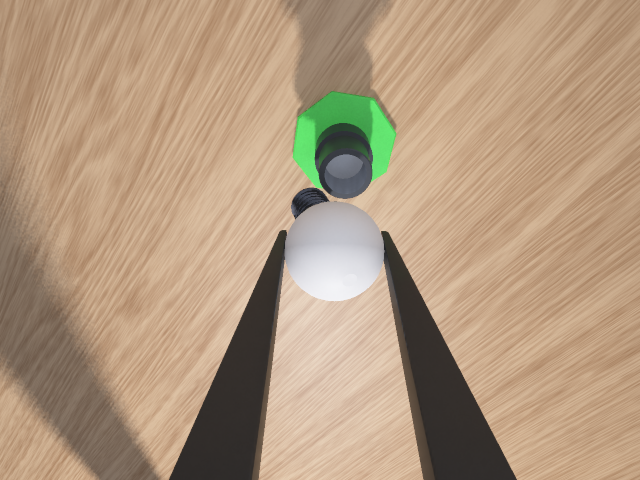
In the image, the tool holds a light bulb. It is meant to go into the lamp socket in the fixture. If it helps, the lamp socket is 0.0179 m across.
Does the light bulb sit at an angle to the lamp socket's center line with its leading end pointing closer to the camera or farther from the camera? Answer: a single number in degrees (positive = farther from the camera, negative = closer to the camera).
-1
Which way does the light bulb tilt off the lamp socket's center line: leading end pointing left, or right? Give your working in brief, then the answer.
Leading end at (309, 204)
50 mm back along its center line: (344, 270)
If it were straight, that would be at (304, 271)
The difference has a component of 39.6 px right
At about 3.01 px/mm, that's 39.6 / 3.01 = 13.2 mm
Its rear end leans asin(13.2 / 50) = 15° that way, so its leading end points left
=> Left
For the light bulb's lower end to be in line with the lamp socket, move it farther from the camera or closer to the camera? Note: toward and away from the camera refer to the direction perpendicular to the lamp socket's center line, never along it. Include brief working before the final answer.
Leading end at (309, 204), lamp socket at (345, 174)
Gap along the axis ≈ 2.2 mm
Pushed straight in, it lands at (309, 202)
Its miss has a component of 26.5 px farther from the camera
Scale that way ≈ 2.12 px/mm
Offset = 26.5 / 2.12 = 12.5 mm
=> Closer
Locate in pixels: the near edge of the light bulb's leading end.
(308, 188)
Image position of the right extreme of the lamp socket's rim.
(366, 174)
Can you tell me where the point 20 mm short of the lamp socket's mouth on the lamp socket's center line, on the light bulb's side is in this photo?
(348, 194)
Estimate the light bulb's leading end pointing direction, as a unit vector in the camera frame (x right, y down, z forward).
[-0.26, -0.51, 0.82]
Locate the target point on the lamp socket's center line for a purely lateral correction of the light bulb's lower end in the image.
(345, 176)
